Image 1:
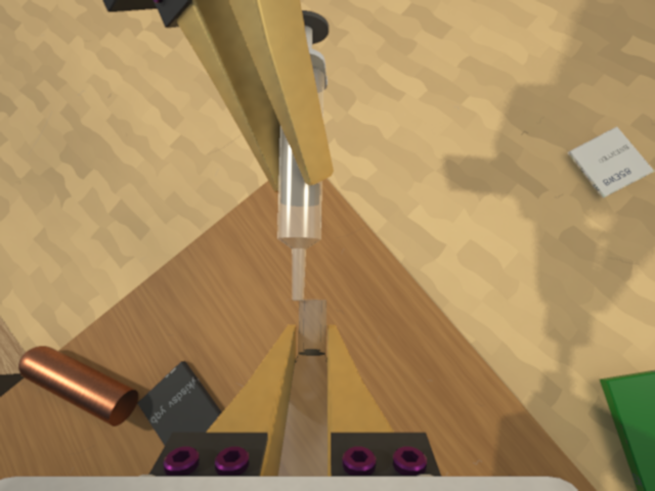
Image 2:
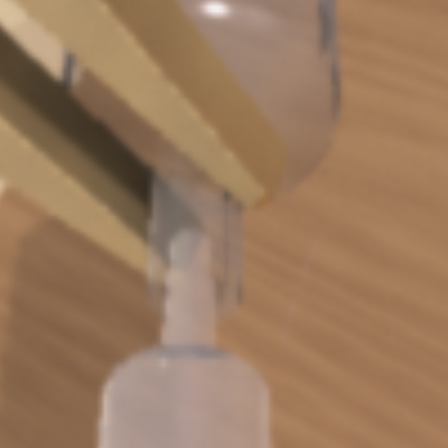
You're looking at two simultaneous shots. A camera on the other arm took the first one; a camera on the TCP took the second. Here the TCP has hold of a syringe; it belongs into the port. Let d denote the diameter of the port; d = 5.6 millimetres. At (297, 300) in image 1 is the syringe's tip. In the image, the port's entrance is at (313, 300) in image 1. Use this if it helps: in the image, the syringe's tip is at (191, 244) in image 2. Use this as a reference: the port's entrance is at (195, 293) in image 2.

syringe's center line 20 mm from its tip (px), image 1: (299, 235)
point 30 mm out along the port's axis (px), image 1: (314, 206)
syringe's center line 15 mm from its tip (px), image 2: (187, 368)
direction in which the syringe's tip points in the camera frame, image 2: [0.01, -0.68, 0.74]
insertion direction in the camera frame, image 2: [0.01, -0.68, 0.74]
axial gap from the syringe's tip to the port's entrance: 0 mm
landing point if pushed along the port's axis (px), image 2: (191, 243)
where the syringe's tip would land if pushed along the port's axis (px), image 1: (297, 300)
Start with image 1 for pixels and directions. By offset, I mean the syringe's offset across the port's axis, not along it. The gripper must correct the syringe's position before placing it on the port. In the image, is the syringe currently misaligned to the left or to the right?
To the left
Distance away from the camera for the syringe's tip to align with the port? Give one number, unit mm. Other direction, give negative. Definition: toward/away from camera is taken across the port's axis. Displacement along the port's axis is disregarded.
4
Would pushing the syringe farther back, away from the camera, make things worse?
No
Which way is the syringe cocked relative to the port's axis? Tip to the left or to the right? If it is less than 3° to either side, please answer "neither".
neither
